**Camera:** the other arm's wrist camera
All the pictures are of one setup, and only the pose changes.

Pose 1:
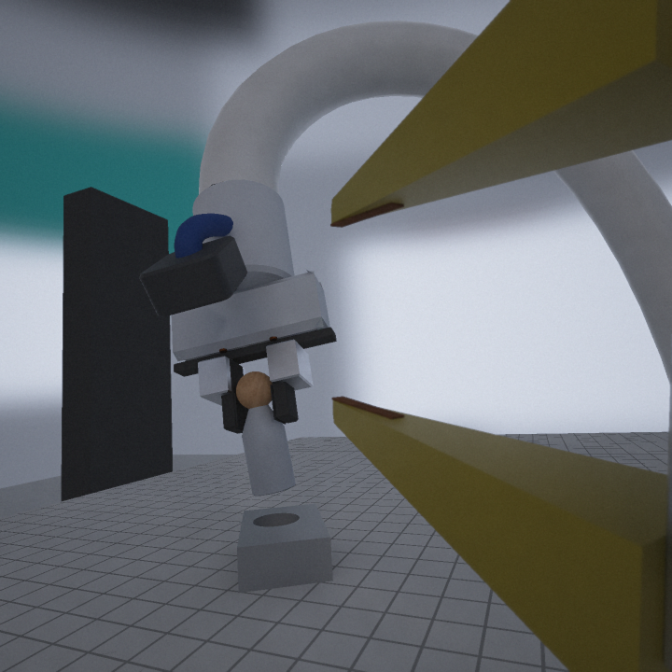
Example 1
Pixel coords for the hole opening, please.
(276, 519)

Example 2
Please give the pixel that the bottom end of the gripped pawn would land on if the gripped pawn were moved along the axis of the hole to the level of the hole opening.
(275, 518)

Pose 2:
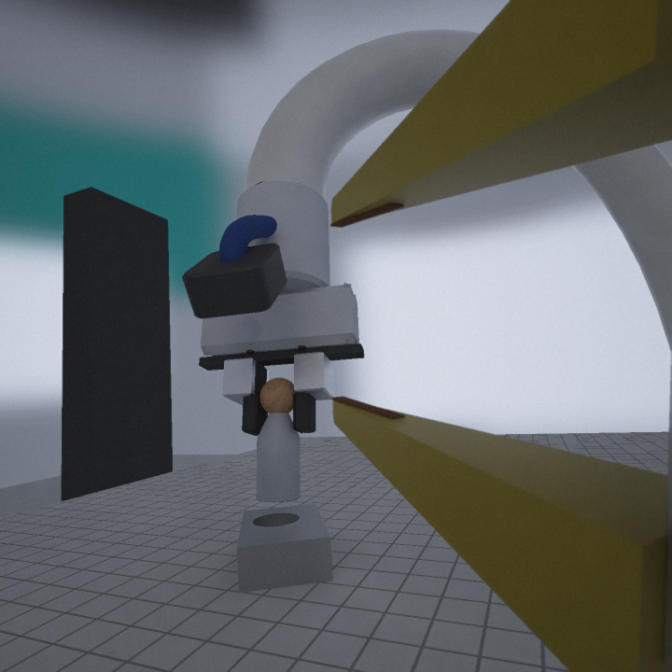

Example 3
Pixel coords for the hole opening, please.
(276, 519)

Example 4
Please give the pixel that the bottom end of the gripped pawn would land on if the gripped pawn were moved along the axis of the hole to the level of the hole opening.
(279, 518)

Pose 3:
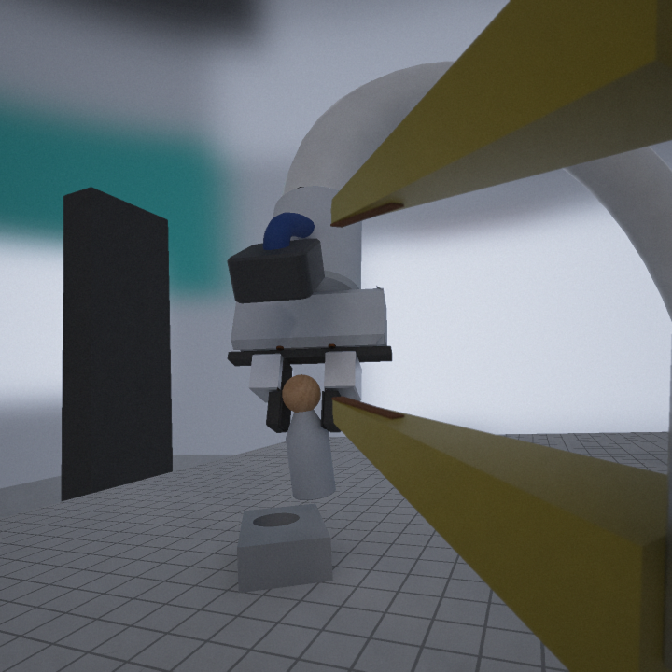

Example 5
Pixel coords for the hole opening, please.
(276, 519)

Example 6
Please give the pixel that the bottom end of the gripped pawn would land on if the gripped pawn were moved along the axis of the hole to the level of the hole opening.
(315, 514)

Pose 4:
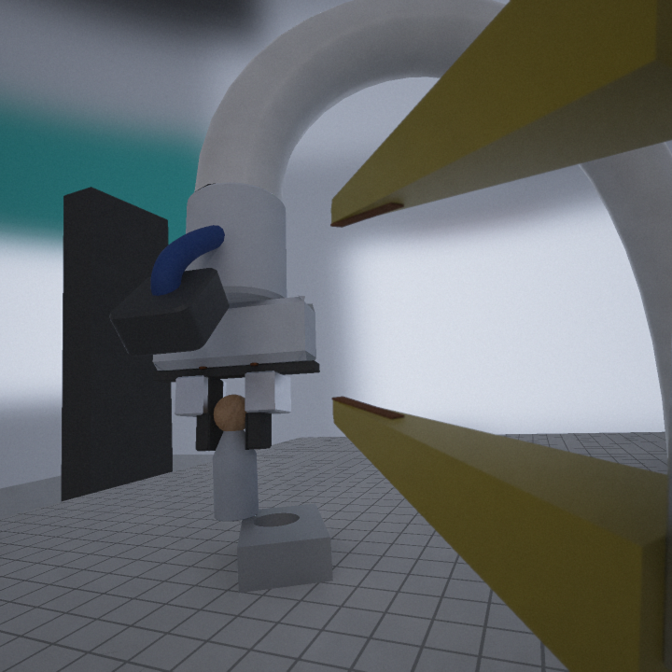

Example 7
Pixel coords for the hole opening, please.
(276, 519)

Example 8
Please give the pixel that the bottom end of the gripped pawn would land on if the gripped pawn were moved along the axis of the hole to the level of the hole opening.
(236, 519)

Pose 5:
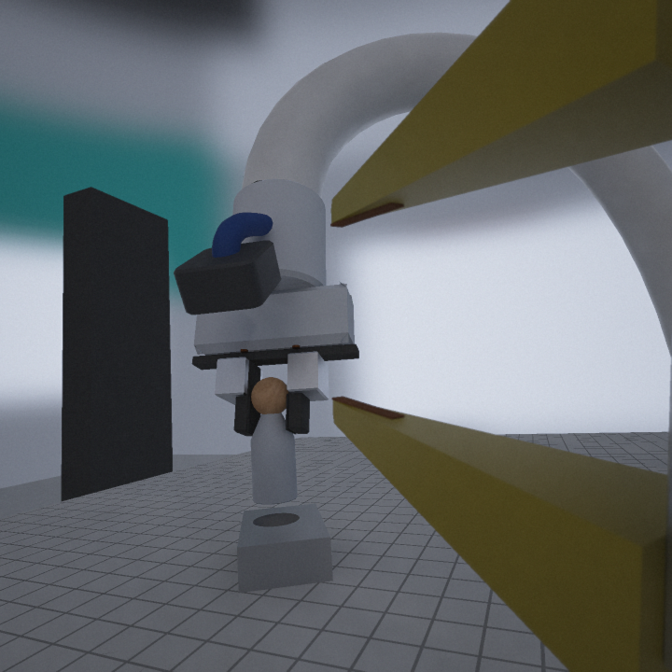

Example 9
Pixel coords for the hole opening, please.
(276, 519)

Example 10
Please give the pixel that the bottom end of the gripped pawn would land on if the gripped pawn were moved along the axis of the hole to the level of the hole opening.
(276, 519)

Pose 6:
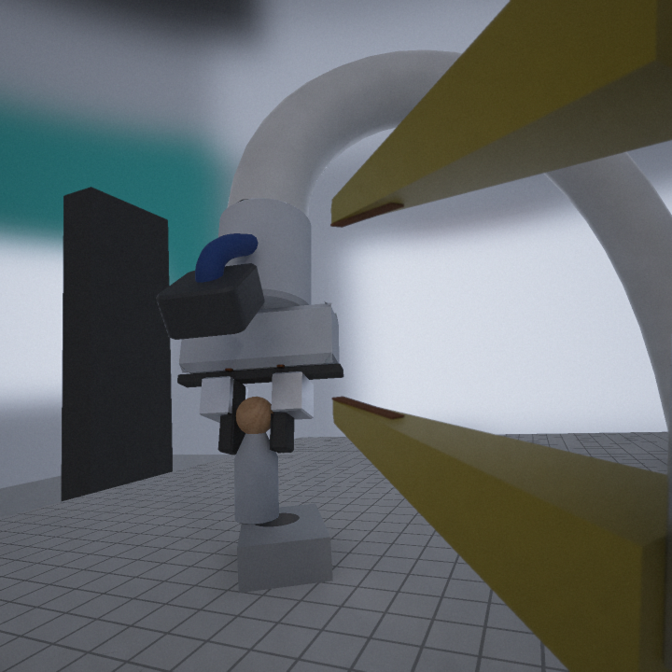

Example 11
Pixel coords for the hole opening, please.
(276, 519)

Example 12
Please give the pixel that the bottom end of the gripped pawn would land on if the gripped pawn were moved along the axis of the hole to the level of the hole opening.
(257, 518)

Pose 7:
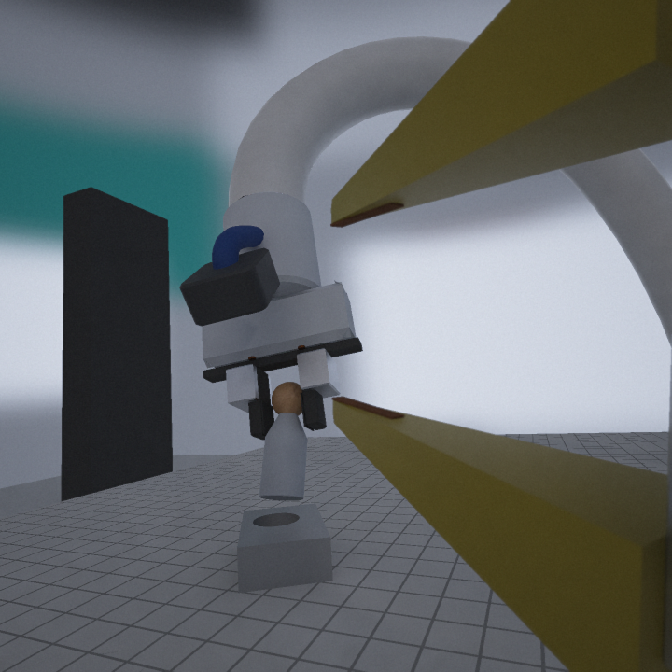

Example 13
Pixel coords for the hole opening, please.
(276, 519)

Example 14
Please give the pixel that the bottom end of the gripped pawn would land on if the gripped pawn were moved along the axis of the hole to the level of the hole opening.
(282, 520)

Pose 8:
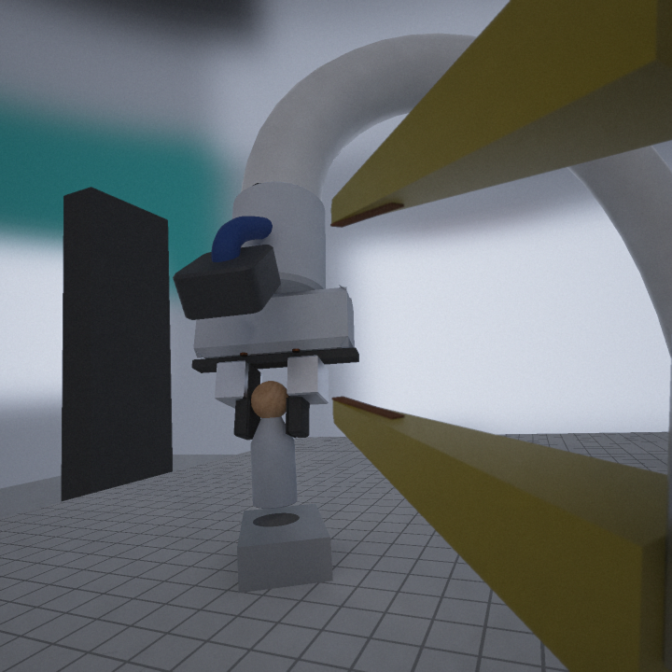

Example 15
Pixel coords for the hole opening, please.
(276, 519)

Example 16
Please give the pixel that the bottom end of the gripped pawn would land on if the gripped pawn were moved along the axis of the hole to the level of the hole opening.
(276, 519)
